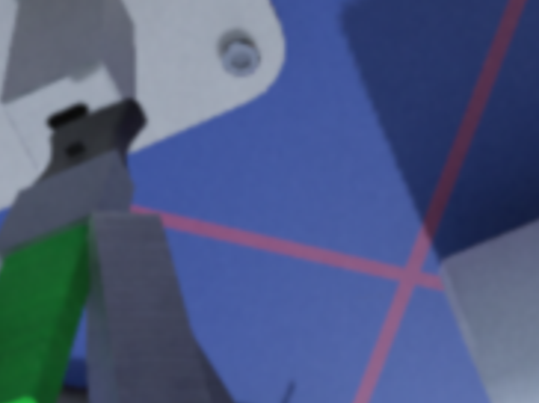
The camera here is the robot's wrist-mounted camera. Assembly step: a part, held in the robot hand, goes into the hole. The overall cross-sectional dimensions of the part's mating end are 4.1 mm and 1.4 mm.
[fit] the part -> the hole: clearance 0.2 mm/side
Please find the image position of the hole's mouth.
[67, 116]
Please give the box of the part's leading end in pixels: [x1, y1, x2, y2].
[84, 100, 124, 125]
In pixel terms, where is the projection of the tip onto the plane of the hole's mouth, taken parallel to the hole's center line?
[104, 101]
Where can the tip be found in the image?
[104, 112]
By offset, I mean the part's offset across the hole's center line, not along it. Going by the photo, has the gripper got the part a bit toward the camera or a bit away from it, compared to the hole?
A bit toward the camera, 1.9 mm.
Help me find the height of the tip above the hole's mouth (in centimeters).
0.29 cm
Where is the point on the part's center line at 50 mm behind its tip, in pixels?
[10, 370]
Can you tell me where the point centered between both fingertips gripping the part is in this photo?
[22, 261]
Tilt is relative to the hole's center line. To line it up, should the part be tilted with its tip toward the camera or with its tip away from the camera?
Tilt it 2° with its tip toward the camera.
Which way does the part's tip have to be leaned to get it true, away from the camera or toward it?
Toward
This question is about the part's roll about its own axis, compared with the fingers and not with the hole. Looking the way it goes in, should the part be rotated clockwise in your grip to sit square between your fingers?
Yes
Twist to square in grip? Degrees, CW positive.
+29°
